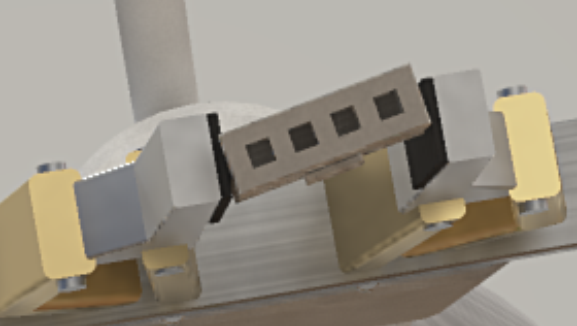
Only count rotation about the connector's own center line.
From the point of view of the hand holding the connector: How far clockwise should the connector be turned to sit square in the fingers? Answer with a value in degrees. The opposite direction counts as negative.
-11

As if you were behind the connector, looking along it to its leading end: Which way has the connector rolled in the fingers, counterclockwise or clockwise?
clockwise

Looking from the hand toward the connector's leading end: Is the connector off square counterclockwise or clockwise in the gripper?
clockwise
